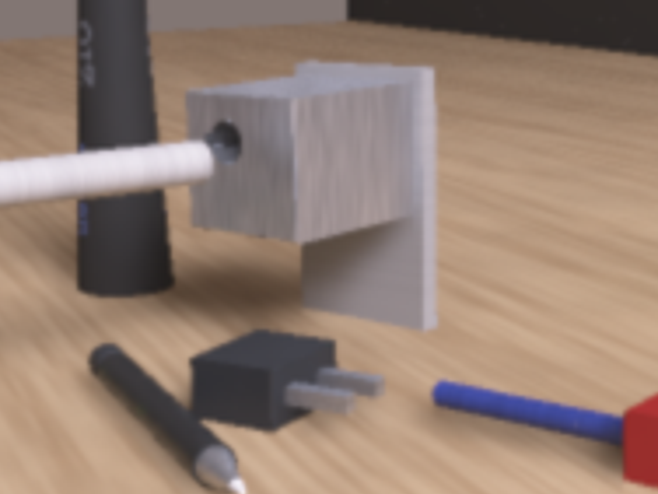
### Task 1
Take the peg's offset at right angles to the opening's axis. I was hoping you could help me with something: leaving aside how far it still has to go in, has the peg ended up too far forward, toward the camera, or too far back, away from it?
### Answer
forward

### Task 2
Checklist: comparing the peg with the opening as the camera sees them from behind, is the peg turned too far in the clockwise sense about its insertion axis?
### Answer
Yes

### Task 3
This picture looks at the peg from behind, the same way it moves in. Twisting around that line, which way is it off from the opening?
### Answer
Clockwise.

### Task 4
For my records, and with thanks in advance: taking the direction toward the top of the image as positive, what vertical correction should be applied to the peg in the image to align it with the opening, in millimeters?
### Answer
+3 mm

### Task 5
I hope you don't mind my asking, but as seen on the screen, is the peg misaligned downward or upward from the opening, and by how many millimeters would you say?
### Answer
Downward, 3 mm

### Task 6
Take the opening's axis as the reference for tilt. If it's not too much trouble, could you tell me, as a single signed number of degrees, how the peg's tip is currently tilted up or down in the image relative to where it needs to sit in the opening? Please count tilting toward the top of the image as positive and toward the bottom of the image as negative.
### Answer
-3°

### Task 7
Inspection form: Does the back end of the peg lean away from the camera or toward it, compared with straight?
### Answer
The back end leans 10° away from the camera.

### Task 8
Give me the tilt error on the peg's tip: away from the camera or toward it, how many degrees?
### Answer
Toward the camera, 10°
